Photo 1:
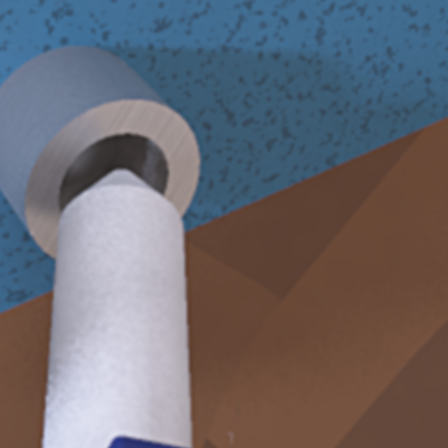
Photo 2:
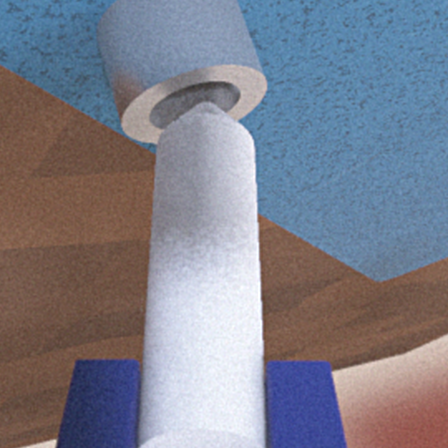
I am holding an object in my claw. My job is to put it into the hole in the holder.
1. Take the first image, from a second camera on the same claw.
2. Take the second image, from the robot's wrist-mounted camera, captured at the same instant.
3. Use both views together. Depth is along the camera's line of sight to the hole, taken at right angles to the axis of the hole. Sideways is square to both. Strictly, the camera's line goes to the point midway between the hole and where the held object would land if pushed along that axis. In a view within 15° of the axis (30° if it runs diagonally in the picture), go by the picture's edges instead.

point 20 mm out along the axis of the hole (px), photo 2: (226, 203)

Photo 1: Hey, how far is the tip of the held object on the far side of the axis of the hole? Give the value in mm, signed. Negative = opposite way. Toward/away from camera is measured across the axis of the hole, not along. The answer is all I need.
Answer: -1.1

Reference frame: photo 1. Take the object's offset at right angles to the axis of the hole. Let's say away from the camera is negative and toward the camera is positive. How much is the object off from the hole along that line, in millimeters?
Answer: +1.1 mm
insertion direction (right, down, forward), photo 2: [-0.29, -0.90, 0.33]

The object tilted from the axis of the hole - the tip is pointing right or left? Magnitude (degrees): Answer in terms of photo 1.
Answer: 27° right
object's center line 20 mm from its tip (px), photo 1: (120, 281)
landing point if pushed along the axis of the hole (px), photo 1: (118, 176)
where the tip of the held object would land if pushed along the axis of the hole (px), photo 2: (204, 104)
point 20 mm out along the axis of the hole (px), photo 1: (175, 260)
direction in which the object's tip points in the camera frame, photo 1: [0.00, -0.75, 0.66]
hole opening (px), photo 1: (114, 187)
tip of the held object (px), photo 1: (121, 180)

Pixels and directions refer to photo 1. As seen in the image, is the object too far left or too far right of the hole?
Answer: Too far right

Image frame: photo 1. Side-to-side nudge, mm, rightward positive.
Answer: -1.5 mm
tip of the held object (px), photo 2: (206, 109)
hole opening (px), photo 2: (195, 106)
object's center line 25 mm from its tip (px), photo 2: (204, 211)

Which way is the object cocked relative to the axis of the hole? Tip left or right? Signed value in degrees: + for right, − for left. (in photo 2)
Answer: 13

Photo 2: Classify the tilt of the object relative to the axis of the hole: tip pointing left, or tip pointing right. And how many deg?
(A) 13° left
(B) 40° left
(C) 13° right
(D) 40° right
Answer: C

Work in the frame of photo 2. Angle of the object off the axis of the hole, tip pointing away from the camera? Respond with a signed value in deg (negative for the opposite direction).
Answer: 24

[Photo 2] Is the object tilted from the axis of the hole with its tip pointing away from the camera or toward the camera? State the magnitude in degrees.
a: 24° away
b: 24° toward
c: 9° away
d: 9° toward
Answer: a
